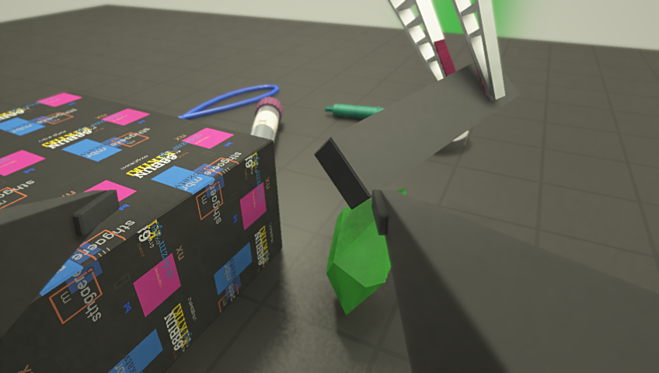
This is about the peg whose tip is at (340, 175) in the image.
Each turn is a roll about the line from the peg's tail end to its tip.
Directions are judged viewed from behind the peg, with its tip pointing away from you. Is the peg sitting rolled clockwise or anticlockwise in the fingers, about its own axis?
Clockwise

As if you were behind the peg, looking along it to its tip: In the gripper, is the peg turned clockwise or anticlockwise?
Clockwise

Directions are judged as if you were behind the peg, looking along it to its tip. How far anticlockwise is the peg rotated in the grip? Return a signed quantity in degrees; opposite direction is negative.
-12
